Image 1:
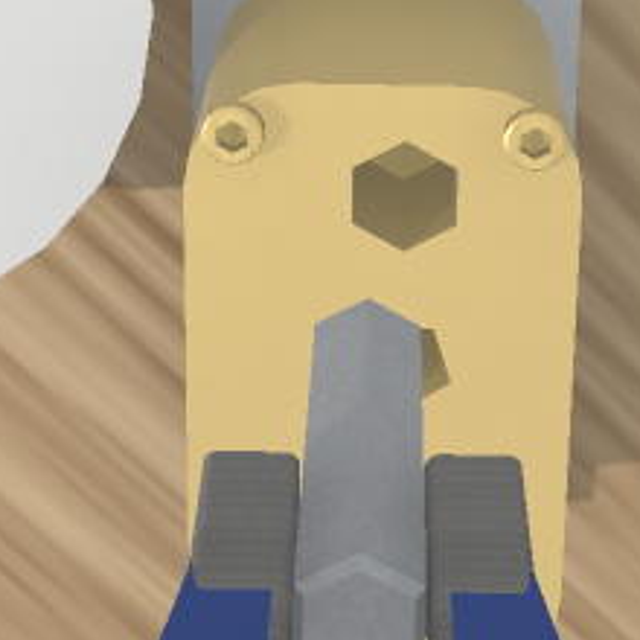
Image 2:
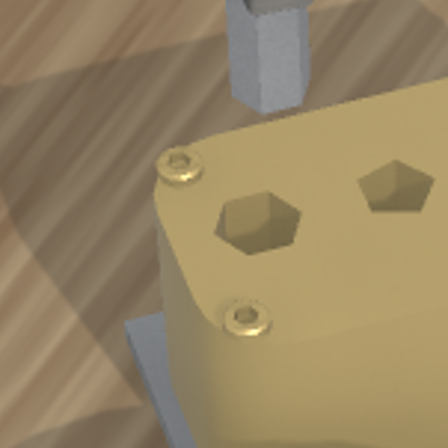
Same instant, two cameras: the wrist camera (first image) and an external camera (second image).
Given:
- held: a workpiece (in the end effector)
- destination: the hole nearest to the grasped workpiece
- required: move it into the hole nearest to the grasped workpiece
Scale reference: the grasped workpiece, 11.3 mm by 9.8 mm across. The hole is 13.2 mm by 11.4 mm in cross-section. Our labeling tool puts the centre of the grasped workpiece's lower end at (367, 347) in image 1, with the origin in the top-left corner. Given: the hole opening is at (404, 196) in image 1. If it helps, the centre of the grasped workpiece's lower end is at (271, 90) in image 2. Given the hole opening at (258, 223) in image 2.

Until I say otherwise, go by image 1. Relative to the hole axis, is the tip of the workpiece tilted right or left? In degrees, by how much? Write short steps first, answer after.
Tip at (367, 347)
30 mm back along its center line: (361, 545)
If it were straight, that would be at (361, 545)
The difference has a component of 0.0 px right
At about 12.79 px/mm, that's 0.0 / 12.79 = 0.0 mm
Its rear end leans asin(0.0 / 30) = 0° that way
So: 0 deg

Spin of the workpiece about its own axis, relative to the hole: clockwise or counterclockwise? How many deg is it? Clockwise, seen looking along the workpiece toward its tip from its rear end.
0 deg

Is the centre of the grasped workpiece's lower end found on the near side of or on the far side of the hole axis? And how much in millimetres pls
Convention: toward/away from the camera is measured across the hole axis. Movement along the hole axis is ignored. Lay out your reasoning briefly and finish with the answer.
Image 1: tip at (367, 347), hole at (404, 196)
Image 2: tip at (271, 90), hole at (258, 223)
Let g be the gap along the axis, d the offset away from image 1's camera, and s the offset to the right in image 1
s ≈ -3.6 mm
In image 1 it looks 14.0 mm out along the axis: 0.43 g + 0.9 d + 0.02 s = 14.0
In image 2 it looks 18.0 mm out along the axis: 0.7 g + 0.19 d + 0.69 s = 18.0
Solving: g = 28.7 mm, d = 1.9 mm
So: far side, 1.9 mm

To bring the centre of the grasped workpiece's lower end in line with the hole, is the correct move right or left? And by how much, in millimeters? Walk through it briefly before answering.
Tip at (367, 347), hole at (404, 196)
Gap along the axis ≈ 28.5 mm
Pushed straight in, it lands at (371, 212)
Its miss has a component of 33.1 px left
Scale that way ≈ 9.19 px/mm
Offset = 33.1 / 9.19 = 3.6 mm
So: right, 3.6 mm

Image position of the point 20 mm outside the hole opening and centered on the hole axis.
(405, 285)

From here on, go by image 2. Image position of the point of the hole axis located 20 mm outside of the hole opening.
(252, 121)

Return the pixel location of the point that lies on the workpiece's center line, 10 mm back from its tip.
(268, 36)

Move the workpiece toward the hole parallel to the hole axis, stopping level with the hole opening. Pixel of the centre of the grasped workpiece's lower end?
(279, 236)

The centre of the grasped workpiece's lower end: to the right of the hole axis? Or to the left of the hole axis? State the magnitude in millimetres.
right, 2.9 mm

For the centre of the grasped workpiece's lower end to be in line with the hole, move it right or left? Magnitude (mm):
left, 2.9 mm

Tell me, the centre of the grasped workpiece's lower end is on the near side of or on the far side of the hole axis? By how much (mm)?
near side, 2.9 mm

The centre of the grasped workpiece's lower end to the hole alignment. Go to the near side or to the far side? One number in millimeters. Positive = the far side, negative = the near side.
2.9

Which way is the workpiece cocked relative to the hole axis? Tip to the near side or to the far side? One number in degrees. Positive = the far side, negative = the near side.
0
